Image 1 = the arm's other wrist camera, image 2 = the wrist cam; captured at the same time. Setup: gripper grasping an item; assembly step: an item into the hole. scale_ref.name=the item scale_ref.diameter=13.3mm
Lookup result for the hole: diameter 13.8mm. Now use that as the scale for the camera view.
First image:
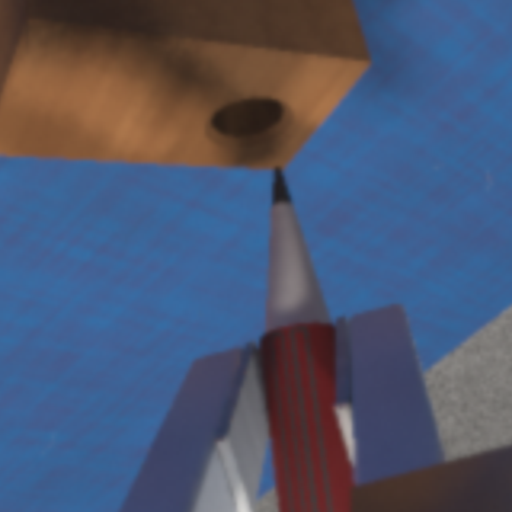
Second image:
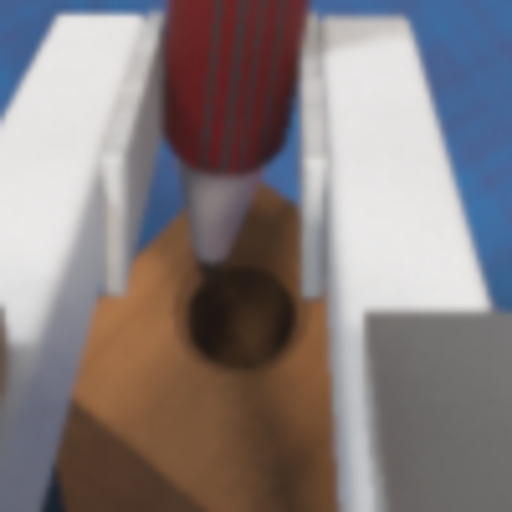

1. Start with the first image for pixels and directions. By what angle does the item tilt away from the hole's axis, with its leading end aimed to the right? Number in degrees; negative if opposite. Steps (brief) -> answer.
Leading end at [277, 168]
50 mm back along its center line: [316, 459]
If it were straight, that would be at [343, 452]
The difference has a component of 28.8 px to the left
At about 6.6 px/mm, that's 28.8 / 6.6 = 4.4 mm
Its back end leans asin(4.4 / 50) = 5° that way, so its leading end points to the right
Answer: +5

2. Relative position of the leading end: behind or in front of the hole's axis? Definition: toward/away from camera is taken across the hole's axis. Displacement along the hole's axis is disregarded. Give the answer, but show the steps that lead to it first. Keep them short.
The first image: leading end at [277, 168], hole at [249, 123]
The second image: leading end at [207, 283], hole at [241, 309]
Let g be the gap along the axis, d the offset away from the first image's camera, and s the offset to the right in the first image
s ≈ 3.1 mm
In the first image it looks 8.7 mm out along the axis: 0.85 g + 0.52 d - 0.01 s = 8.7
In the second image it looks 3.0 mm out along the axis: 0.49 g + 0.86 d + 0.15 s = 3.0
Solving: g = 13.0 mm, d = -4.5 mm
Answer: in front

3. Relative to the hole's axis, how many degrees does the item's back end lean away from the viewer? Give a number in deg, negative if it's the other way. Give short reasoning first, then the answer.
If it were straight, the item would be seen about 62° from end-on
It's seen about 63° from end-on
Its back end leans 63 - 62 = 1° away from the viewer, so its leading end points toward the viewer
Answer: +1
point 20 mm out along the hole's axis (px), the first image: [270, 218]
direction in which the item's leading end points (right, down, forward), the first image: [-0.14, -0.90, 0.42]
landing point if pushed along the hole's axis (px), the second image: [210, 339]
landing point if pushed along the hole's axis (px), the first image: [263, 107]
